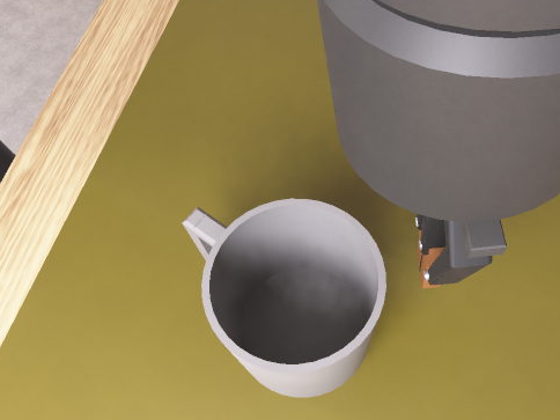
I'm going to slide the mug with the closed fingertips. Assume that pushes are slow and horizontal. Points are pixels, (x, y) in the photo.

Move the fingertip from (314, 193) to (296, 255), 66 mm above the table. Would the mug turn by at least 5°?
No
